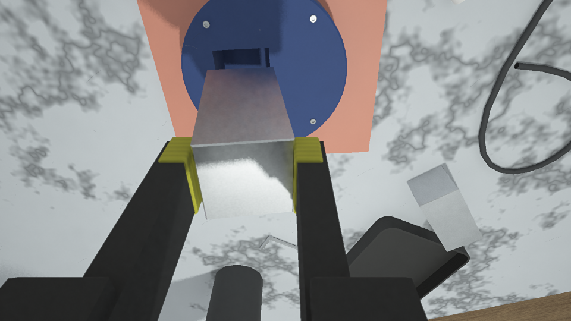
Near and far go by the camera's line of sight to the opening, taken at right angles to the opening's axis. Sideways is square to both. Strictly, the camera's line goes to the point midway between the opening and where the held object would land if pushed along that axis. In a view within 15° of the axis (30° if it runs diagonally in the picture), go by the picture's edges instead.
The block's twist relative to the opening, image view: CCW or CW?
CW

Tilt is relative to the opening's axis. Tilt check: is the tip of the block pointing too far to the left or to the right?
left

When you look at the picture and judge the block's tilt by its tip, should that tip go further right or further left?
The tip should go further right.

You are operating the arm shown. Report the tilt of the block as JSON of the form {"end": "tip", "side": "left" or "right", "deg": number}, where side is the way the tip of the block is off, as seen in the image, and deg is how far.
{"end": "tip", "side": "left", "deg": 7}

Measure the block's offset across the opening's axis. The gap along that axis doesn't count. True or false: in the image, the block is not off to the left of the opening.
True

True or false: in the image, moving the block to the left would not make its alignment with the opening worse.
True

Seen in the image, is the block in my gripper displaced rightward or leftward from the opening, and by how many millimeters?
Rightward, 3.5 mm
